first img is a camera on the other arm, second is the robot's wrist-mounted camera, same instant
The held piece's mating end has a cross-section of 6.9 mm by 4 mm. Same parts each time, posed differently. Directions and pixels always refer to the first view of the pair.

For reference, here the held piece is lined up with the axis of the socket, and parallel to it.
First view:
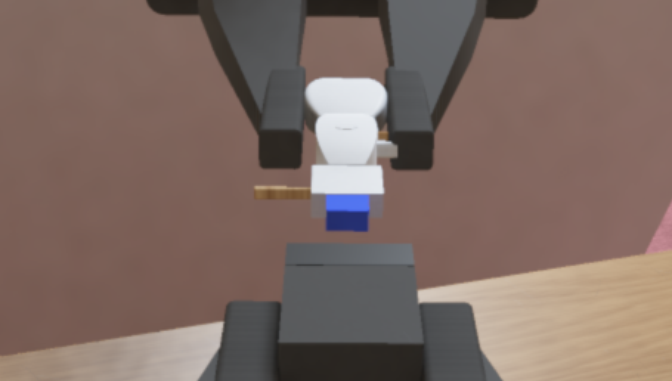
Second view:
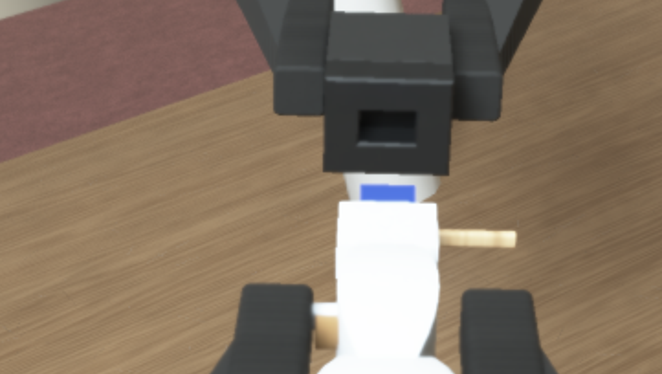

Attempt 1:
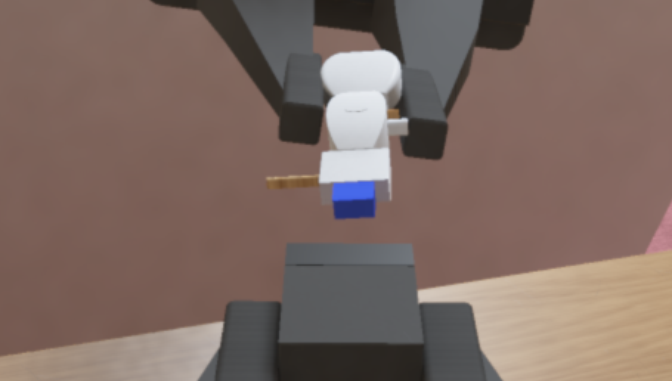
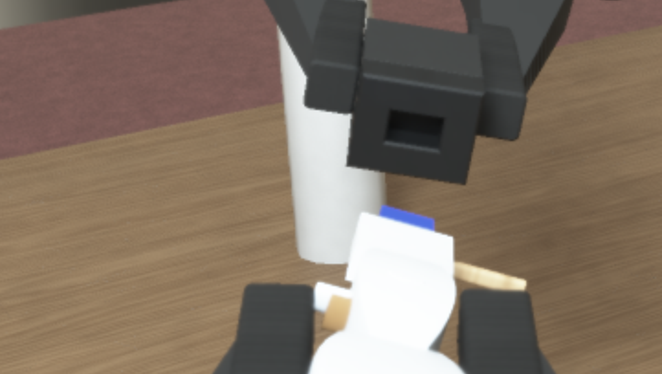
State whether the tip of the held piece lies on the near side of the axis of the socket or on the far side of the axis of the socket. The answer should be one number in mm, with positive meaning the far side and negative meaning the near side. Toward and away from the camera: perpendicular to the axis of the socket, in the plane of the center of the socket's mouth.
1.7
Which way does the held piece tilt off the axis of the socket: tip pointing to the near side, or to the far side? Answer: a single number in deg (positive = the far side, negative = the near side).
5
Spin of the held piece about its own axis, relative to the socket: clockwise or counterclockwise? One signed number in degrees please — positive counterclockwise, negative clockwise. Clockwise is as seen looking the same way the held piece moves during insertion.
-6
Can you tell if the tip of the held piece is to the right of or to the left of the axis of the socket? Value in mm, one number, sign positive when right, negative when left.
1.1
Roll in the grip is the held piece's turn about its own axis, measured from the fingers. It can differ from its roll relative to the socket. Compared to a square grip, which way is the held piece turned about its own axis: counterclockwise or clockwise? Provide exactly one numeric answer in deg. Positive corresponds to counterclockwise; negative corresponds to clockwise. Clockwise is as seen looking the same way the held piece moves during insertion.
-14
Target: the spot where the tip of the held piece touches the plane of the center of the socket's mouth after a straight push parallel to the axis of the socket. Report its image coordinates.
(356, 296)

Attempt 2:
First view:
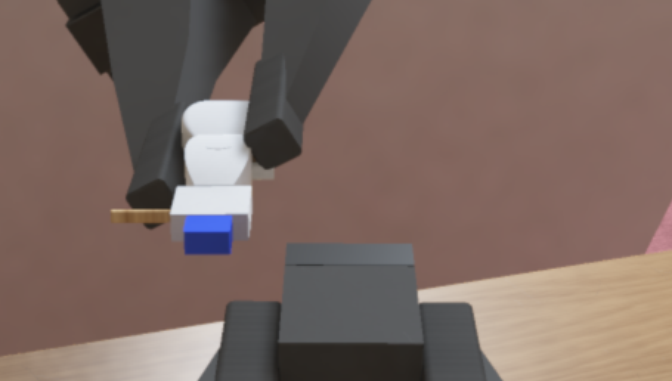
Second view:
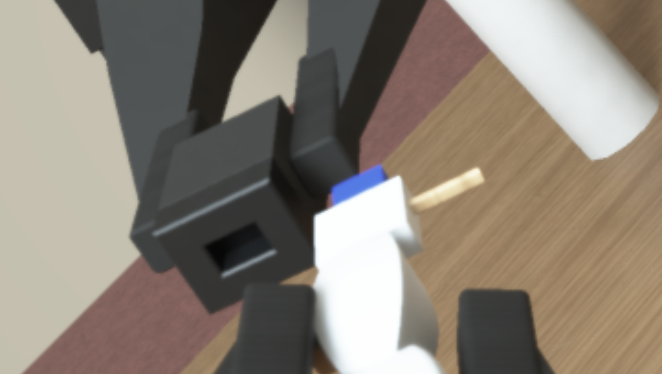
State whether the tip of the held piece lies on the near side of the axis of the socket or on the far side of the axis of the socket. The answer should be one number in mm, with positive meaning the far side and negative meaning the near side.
-1.8
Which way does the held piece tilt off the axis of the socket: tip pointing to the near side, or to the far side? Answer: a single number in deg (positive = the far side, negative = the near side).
-3
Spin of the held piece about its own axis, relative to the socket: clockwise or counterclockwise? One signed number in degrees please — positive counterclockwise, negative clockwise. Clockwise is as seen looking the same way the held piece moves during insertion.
0
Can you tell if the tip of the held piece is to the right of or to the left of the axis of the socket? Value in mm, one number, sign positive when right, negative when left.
-21.4
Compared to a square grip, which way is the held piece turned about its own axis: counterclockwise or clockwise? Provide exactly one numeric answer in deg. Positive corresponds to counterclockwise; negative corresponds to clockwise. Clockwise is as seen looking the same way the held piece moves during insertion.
30
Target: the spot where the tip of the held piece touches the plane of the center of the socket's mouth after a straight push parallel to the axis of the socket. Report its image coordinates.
(202, 264)
